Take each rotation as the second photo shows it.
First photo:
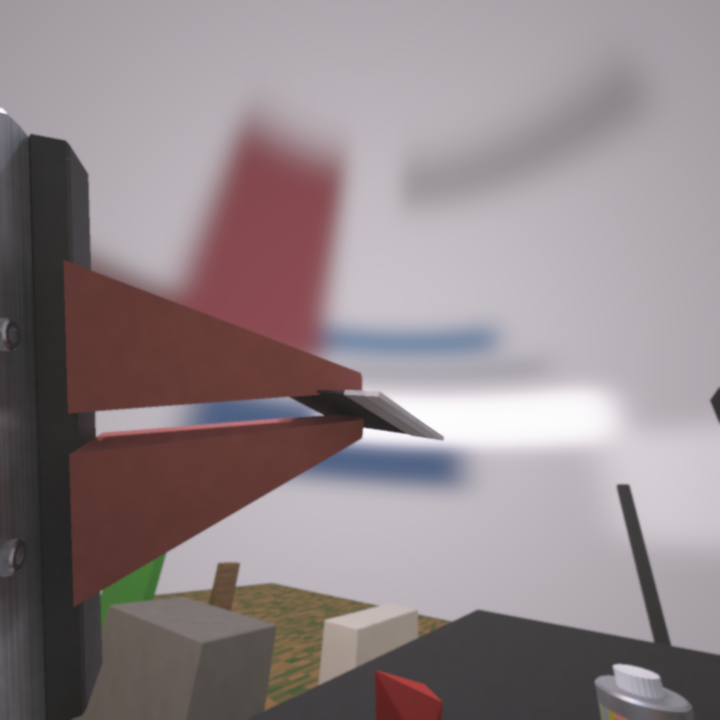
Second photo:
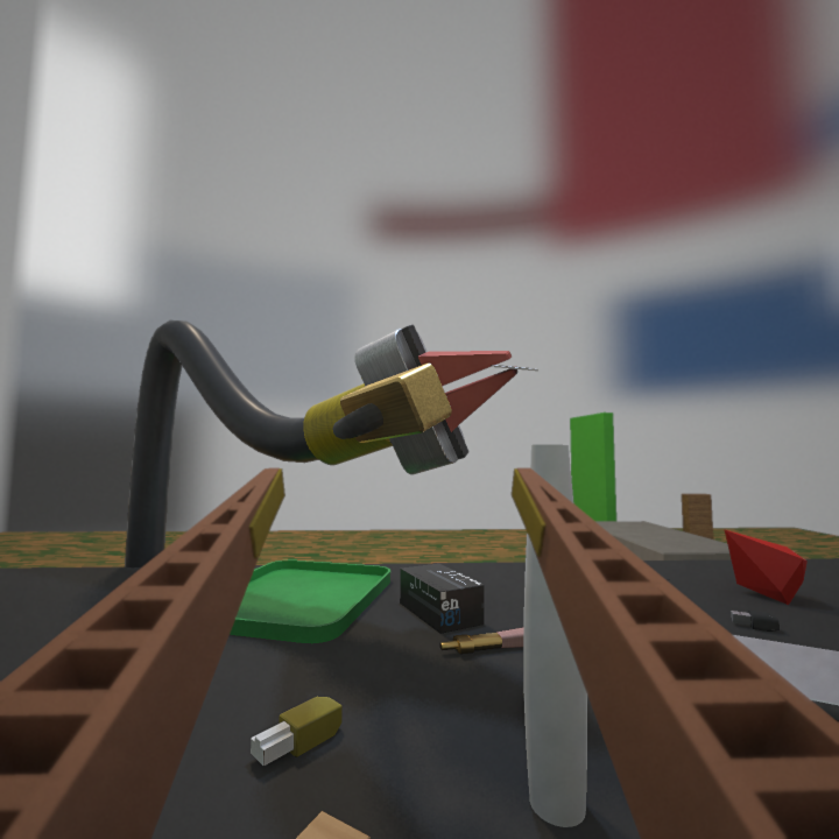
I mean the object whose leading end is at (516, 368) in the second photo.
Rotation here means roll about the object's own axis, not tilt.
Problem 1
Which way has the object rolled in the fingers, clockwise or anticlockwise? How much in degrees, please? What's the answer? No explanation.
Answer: 28.8° clockwise
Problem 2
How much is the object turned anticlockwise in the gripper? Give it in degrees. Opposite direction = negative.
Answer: -28.8
